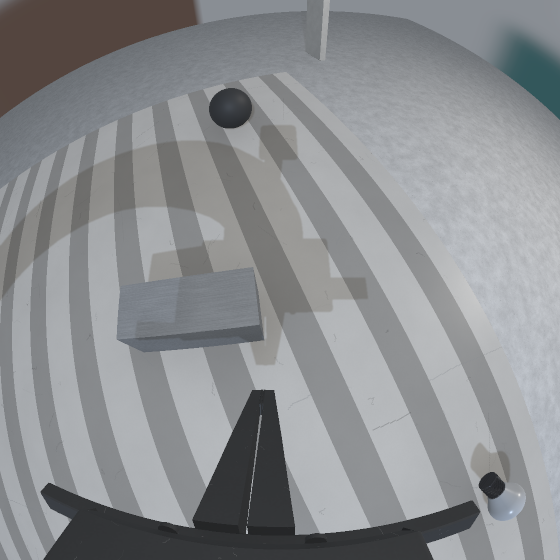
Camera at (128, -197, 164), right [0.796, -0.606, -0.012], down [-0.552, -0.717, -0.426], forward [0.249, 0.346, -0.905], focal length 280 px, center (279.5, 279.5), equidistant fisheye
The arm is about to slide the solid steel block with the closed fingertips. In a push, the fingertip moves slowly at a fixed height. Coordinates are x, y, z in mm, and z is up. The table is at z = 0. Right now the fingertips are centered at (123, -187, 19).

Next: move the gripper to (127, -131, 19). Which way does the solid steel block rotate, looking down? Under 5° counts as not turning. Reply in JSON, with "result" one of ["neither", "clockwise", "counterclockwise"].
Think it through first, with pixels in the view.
The push goes from (263, 394) to (211, 306).
In the view, it goes mostly up.
The center of mass is at (191, 314).
The push's line passes right of the center of mass.
Pushing up, right of the center of mass, turns it counterclockwise.
Answer: {"result": "counterclockwise"}

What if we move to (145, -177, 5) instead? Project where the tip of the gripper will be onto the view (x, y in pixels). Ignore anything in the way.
(285, 357)

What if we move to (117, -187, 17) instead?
(255, 401)
